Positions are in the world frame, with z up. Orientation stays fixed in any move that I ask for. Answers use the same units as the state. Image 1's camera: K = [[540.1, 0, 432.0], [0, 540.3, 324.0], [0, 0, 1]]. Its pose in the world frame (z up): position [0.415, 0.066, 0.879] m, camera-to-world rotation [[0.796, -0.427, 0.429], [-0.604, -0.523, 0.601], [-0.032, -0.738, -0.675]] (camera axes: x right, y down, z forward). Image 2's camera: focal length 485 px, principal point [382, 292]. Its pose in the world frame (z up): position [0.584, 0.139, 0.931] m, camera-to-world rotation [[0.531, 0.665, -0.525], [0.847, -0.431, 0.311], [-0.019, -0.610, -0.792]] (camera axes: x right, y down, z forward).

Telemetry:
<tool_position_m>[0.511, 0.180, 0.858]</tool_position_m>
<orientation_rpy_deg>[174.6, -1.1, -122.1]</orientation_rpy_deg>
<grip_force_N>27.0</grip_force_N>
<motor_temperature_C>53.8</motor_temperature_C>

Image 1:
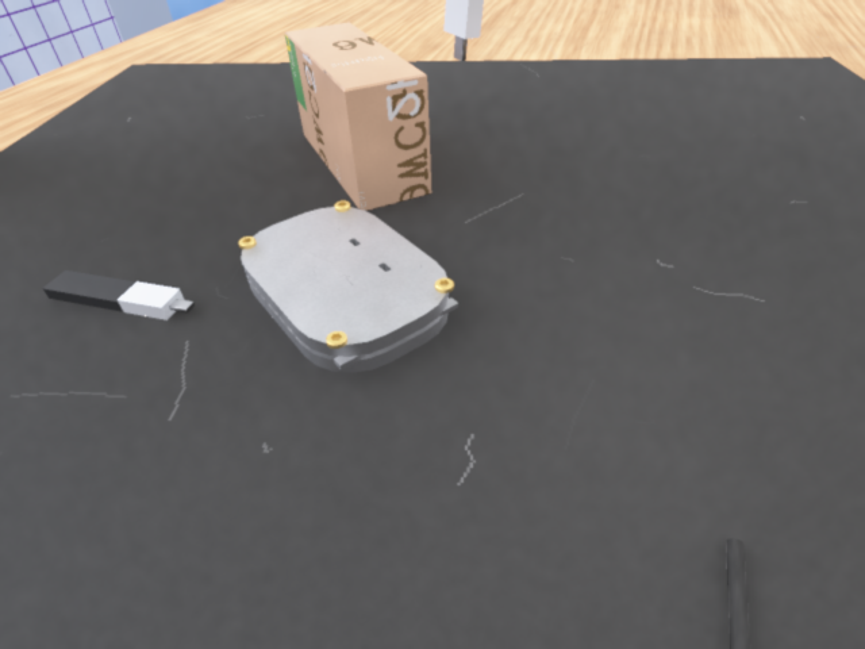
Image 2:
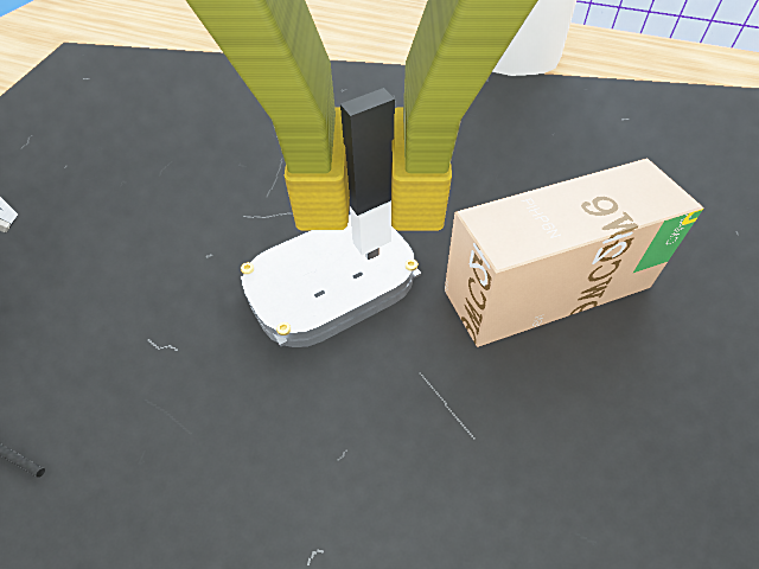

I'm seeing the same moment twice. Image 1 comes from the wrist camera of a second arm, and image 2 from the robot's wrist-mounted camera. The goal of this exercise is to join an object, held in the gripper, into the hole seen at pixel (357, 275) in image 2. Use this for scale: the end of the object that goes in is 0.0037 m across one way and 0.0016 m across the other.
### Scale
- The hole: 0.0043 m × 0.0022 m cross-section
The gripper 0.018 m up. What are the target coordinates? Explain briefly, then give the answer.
Now at [0.511, 0.180, 0.858]
Move by [0.000, 0.000, 0.018]
x: 0.511 + 0.000 = 0.511
y: 0.180 + 0.000 = 0.180
z: 0.858 + 0.018 = 0.876
Answer: [0.511, 0.180, 0.876]

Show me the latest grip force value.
27.0 N

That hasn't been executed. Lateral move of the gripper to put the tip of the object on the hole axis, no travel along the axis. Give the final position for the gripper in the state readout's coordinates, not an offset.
[0.479, 0.191, 0.858]
